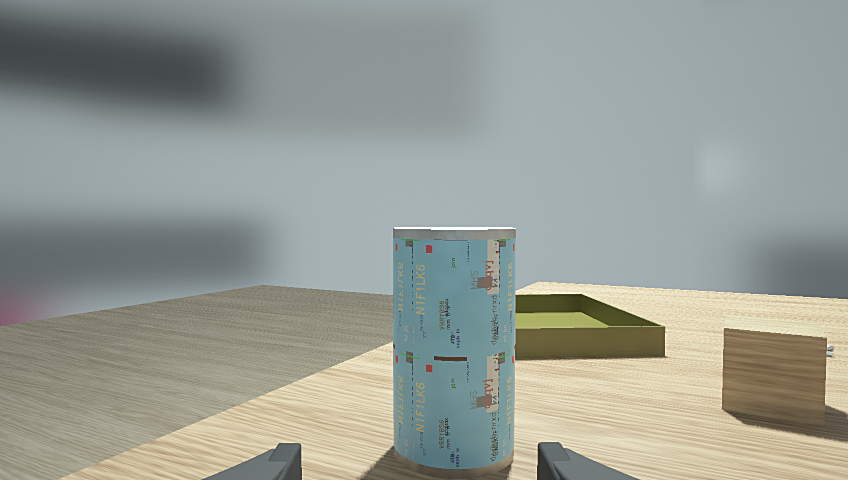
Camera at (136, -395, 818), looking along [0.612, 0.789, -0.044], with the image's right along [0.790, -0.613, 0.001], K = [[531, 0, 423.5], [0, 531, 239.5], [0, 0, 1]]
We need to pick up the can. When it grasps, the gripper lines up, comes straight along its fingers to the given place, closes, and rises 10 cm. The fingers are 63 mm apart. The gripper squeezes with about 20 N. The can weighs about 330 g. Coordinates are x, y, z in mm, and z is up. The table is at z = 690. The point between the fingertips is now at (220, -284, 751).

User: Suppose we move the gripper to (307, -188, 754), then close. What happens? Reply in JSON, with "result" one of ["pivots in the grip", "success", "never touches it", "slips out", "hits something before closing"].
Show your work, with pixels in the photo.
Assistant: Open fingertips: (379, 342) and (502, 341)
Their height above the table: 64 mm
Way in: a finger hits the can at (504, 332).
Answer: {"result": "hits something before closing"}
